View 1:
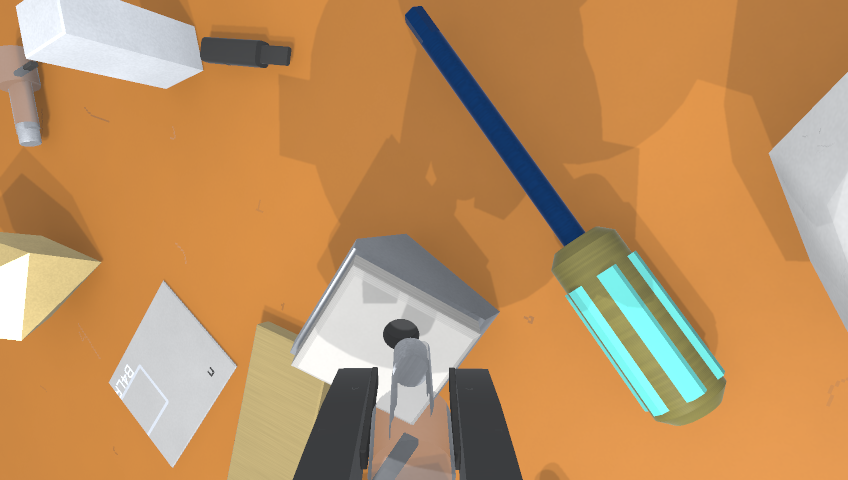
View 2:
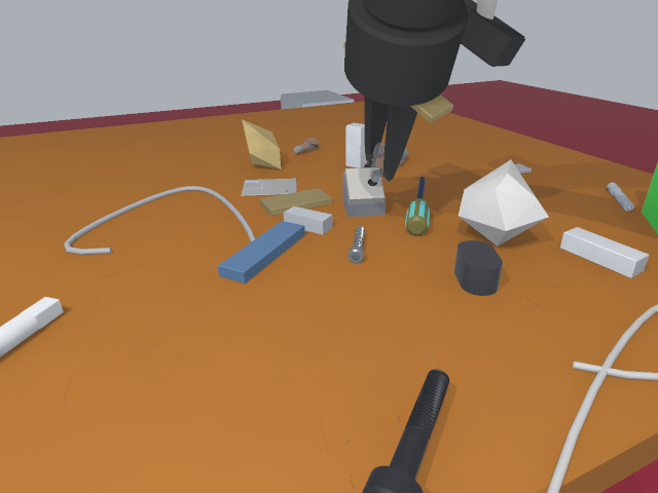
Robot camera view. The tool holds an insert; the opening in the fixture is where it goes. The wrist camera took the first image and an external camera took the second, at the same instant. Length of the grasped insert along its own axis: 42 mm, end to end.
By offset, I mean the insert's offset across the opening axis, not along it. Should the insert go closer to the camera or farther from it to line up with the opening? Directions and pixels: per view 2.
Farther
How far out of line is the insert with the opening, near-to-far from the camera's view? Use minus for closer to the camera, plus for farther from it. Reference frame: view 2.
-1.8 mm
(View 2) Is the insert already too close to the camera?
Yes
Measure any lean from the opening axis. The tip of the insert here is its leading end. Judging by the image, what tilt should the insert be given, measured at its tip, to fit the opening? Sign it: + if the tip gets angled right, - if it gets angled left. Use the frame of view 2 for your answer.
3°
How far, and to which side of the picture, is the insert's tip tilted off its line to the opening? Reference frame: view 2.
3° to the left
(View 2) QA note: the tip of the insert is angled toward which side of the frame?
Left
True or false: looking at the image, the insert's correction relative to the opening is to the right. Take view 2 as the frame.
False
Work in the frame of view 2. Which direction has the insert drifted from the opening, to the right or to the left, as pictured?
It has drifted to the right.
